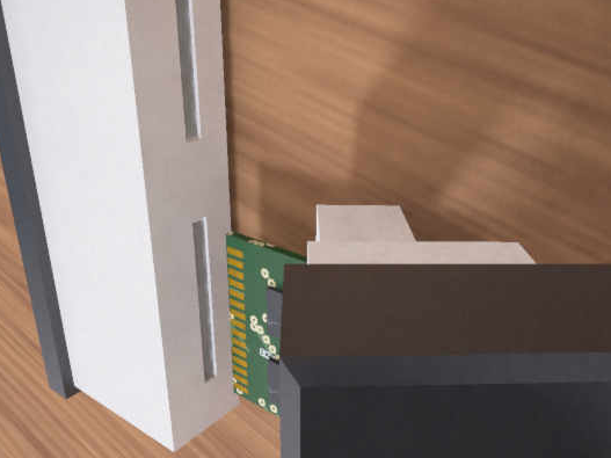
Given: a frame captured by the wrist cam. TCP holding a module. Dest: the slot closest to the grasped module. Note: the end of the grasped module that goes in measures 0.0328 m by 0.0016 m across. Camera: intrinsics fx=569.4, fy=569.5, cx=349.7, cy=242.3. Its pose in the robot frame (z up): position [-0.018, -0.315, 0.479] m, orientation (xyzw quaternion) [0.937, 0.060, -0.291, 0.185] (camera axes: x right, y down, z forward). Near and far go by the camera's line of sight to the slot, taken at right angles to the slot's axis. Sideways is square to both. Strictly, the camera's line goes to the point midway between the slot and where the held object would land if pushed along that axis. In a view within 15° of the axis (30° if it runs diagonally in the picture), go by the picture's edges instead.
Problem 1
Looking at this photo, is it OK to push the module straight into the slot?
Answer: Yes. It's lined up and straight, so slide it straight in.
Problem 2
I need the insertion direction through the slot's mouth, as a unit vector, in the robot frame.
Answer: [-1.00, 0.04, 0.00]
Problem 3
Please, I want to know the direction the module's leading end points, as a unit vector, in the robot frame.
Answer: [-1.00, 0.04, 0.00]
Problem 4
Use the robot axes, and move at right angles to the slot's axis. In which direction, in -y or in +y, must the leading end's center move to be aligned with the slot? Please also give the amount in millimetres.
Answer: -y, 0.3 mm
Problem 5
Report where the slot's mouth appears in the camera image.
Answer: (205, 305)
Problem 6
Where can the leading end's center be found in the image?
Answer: (232, 316)
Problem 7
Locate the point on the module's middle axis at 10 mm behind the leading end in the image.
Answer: (274, 335)
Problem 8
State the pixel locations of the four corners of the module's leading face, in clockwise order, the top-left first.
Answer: (224, 233), (231, 230), (238, 387), (232, 391)
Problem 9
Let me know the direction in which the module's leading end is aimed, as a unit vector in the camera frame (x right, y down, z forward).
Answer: [-0.82, -0.26, 0.50]
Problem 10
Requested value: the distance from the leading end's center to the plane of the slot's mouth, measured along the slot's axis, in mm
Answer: 6.8 mm
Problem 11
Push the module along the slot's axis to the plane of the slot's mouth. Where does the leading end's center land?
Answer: (205, 304)
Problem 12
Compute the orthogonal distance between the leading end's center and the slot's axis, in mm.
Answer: 0.3 mm
